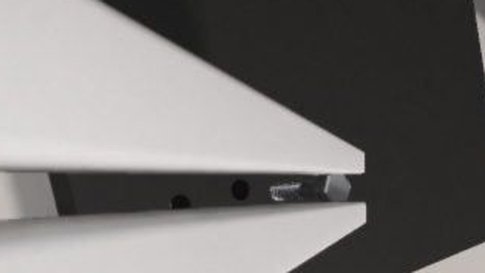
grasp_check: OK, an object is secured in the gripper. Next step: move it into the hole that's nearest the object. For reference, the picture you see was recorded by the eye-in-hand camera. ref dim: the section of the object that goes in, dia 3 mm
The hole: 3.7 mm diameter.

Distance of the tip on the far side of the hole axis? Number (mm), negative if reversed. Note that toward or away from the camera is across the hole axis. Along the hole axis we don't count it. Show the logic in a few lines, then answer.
Tip at [276, 191], hole at [240, 189]
Gap along the axis ≈ 6.7 mm
Pushed straight in, it lands at [255, 192]
Its miss has a component of 14.8 px farther from the camera
Scale that way ≈ 4.94 px/mm
Offset = 14.8 / 4.94 = 3.0 mm
So: 3.0
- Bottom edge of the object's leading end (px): [276, 200]
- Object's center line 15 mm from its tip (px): [331, 188]
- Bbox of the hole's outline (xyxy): [231, 179, 249, 200]
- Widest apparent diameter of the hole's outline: 21 px
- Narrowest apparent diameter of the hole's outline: 19 px
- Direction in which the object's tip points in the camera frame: [-0.65, 0.03, 0.76]
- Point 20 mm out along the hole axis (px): [308, 188]
